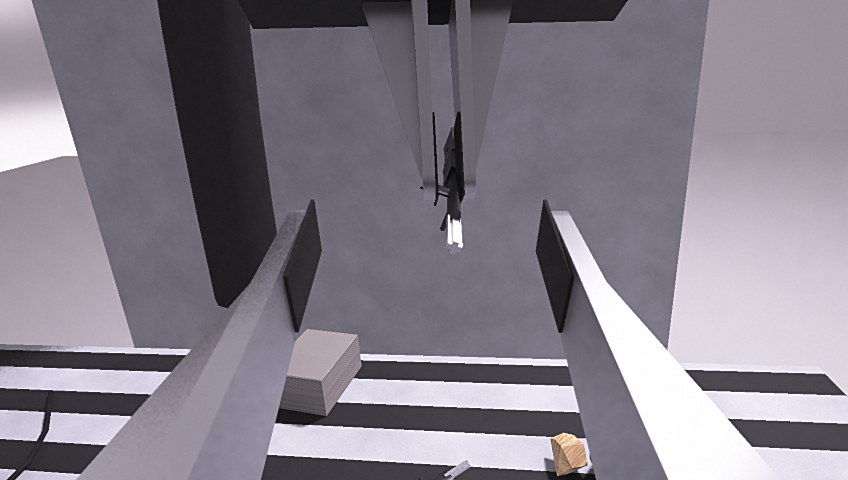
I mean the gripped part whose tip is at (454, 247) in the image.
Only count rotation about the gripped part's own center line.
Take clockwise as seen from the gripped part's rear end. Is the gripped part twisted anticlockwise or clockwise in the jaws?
Anticlockwise
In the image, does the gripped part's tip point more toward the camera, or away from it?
Toward
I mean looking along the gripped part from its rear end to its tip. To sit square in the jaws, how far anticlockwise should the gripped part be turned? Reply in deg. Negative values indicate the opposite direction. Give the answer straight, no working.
-20
